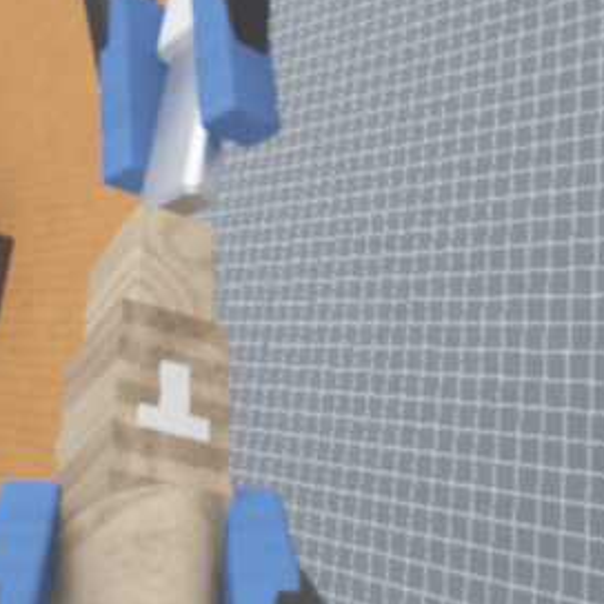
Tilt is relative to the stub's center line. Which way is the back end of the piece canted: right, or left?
It's canted right.
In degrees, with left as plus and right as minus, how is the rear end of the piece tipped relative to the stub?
-7°
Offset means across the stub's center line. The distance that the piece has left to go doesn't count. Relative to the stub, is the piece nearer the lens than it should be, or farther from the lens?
Farther
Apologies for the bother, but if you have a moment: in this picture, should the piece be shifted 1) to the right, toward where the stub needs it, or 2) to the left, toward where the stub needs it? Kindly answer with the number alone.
1
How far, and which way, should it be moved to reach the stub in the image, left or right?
2.4 mm right
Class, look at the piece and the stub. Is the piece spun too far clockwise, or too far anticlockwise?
anticlockwise
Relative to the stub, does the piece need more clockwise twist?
Yes.
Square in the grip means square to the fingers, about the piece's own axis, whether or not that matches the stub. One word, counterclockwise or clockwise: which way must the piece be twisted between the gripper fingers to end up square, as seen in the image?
counterclockwise
